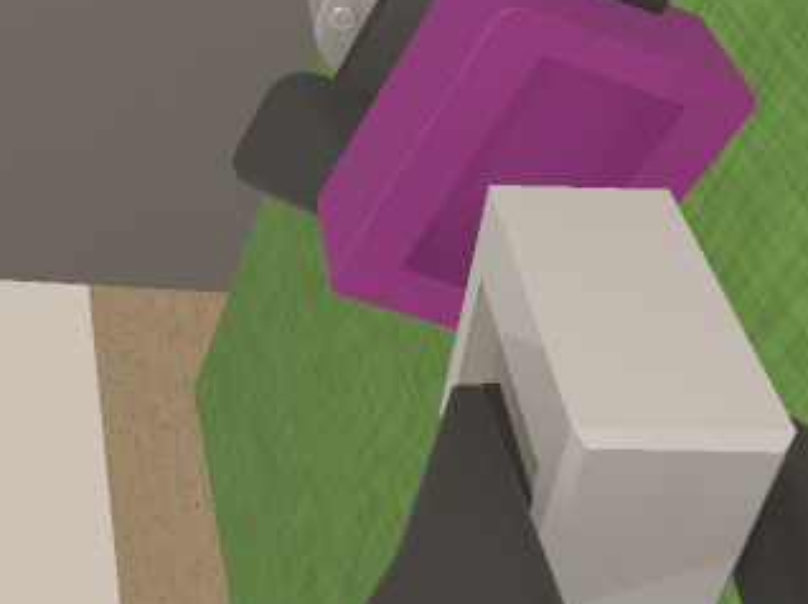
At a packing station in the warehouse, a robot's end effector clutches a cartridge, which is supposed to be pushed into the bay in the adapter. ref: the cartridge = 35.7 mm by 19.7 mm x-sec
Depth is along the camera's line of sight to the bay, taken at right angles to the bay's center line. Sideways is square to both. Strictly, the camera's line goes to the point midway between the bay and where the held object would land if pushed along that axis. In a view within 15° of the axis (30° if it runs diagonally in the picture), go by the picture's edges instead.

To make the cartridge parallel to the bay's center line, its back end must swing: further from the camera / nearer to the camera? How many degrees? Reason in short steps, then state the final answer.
If it were straight, the cartridge would be seen about 46° from end-on
It's seen about 46° from end-on
Its back end leans 46 - 46 = 0°
So: 0°
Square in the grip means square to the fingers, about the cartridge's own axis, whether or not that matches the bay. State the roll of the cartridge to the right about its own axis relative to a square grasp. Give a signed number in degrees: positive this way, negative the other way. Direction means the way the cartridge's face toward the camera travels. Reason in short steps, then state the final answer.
Across its leading end, its midline runs from (471, 298) to (616, 301)
Square in the fingers, that would run from (471, 300) to (617, 299)
So it's rolled about 2° to the right
So: 2
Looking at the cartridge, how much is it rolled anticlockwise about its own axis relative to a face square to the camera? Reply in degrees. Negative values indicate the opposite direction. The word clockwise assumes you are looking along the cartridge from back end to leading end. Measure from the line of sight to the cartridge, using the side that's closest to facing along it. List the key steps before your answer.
Across its leading end, its midline runs from (471, 298) to (616, 301)
Square to the camera, that would run from (473, 321) to (617, 278)
So it's rolled about 25° clockwise
So: -25
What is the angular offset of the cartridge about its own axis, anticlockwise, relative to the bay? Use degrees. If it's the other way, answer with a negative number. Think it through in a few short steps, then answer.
Across its leading end, its midline runs from (471, 298) to (616, 301)
Matched to the bay, that would run from (479, 280) to (607, 319)
So it's rolled about 20° anticlockwise
So: 20
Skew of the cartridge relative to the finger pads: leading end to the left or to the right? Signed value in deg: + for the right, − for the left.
0
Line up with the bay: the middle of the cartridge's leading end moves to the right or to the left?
Right
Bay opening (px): (537, 191)
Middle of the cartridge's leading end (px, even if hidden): (544, 300)
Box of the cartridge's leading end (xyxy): [449, 187, 651, 399]
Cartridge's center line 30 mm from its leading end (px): (620, 515)
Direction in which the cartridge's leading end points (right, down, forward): [0.00, -0.55, 0.84]
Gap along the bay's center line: 17.8 mm
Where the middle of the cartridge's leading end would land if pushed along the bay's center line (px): (509, 203)
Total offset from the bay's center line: 3.8 mm
